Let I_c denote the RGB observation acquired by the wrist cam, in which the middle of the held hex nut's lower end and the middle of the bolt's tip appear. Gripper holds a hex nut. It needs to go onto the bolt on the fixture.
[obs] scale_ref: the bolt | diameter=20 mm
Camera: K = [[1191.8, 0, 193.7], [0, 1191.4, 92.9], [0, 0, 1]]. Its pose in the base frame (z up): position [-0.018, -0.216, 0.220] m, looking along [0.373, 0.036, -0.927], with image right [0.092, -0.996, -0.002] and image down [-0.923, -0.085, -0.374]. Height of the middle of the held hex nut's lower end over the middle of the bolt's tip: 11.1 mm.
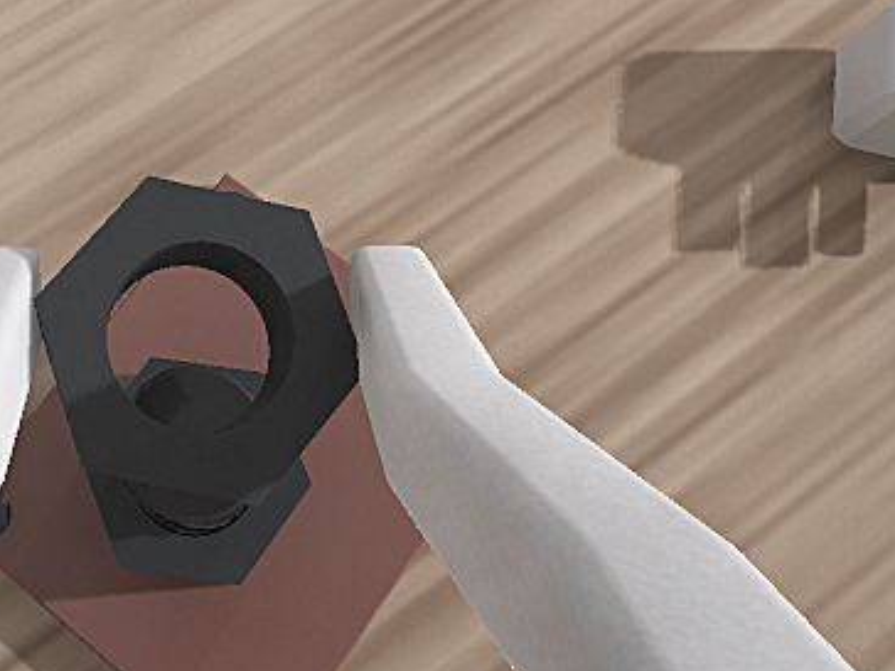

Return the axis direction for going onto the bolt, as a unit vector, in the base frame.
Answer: [0.00, 0.00, -1.00]
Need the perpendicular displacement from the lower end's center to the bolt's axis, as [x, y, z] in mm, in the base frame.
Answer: [-9.6, -1.8, 0.0]
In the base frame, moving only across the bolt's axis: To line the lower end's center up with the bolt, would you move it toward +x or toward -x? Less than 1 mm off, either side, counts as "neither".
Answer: -x
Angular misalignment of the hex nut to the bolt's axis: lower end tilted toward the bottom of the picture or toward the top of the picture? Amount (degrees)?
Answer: 5° up
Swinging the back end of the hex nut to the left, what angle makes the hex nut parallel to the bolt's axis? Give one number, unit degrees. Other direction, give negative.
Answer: 6
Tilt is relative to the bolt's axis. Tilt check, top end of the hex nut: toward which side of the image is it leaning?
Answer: Right
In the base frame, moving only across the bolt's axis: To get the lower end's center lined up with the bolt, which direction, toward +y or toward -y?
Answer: -y
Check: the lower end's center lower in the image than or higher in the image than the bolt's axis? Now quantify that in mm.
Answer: 9.8 mm higher
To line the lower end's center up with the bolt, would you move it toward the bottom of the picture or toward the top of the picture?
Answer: Down
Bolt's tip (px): x=193, y=442
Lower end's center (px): x=186, y=349
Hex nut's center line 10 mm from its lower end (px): x=194, y=341
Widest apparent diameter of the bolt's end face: 148 px
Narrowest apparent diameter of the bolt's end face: 142 px
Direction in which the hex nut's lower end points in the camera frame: [-0.10, 0.30, 0.95]
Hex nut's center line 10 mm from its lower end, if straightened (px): x=185, y=334
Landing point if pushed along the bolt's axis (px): x=186, y=364
